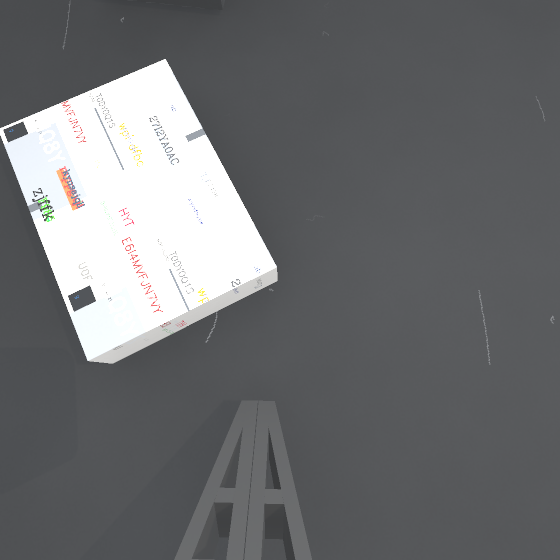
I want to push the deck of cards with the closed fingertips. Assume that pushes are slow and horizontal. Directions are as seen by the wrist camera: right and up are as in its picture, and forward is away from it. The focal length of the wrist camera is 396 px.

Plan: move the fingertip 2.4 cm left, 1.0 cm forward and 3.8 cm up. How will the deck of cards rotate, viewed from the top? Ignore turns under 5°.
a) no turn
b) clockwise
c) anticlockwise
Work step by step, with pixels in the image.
The push goes from (258, 415) to (187, 288).
In the image, it goes mostly up.
The center of mass is at (139, 206).
The push's line passes through the center of mass.
Pushing up, through the center of mass, slides it with almost no turn.
Answer: a

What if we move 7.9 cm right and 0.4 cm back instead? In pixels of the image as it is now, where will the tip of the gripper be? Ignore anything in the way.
(529, 419)
